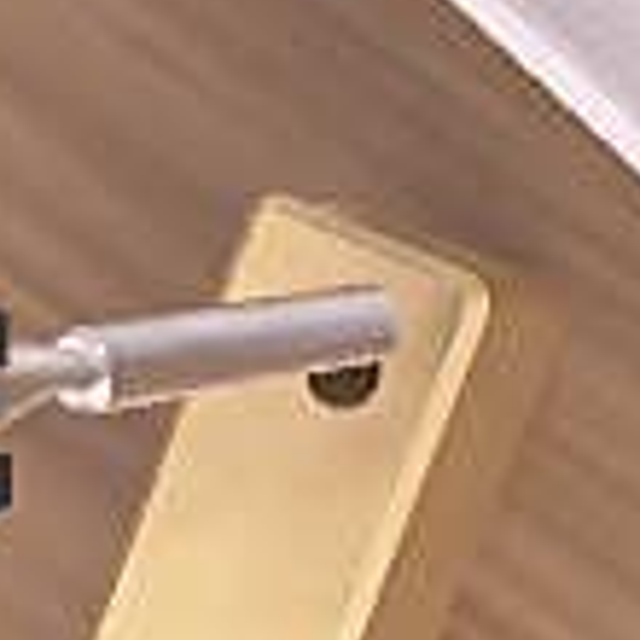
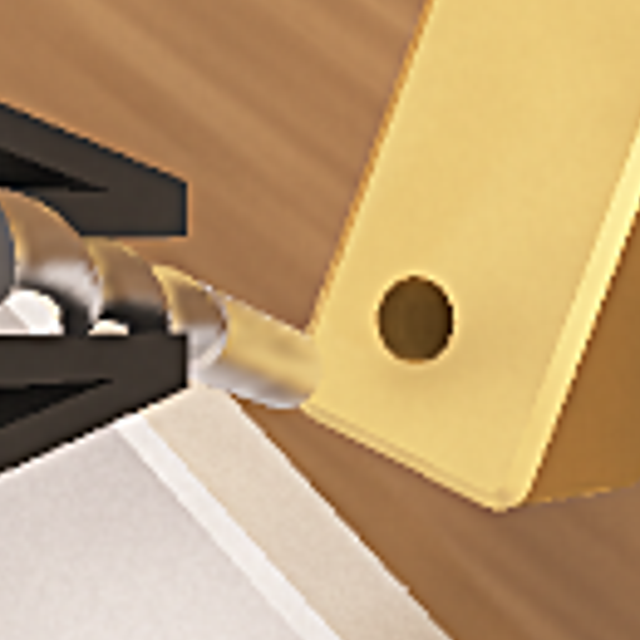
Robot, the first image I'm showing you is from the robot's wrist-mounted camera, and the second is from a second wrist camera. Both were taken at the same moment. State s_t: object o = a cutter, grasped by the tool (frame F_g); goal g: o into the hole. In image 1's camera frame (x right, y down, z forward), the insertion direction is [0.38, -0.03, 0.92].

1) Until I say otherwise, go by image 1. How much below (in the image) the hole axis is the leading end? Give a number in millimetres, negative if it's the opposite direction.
-3.8

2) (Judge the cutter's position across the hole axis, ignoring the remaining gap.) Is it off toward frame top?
Yes
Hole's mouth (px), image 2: (415, 320)

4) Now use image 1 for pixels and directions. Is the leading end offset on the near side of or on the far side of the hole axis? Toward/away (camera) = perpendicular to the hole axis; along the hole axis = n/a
Near side

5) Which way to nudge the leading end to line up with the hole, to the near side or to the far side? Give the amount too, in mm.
5.9 mm to the far side
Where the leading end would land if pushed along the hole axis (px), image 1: (414, 324)
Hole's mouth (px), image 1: (342, 368)
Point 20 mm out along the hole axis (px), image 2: (278, 325)

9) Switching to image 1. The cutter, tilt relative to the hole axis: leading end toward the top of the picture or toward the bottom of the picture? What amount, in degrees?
8 deg up

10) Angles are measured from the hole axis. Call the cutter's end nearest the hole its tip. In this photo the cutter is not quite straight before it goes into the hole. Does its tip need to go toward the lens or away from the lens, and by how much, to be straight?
Away from the lens, 19°

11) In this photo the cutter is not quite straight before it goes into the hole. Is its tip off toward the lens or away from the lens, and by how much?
Toward the lens, 19°
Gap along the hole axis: 9.1 mm
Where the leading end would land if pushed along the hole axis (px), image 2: (345, 364)
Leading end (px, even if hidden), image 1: (373, 321)
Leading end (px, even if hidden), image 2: (284, 368)
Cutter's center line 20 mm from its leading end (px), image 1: (193, 351)
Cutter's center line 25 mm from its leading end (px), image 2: (205, 335)

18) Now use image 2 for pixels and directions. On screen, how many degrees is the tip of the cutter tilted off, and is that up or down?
6°, down

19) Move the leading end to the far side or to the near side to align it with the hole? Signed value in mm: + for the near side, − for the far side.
6.3

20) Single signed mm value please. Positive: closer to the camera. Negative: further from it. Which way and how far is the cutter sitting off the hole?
-6.3
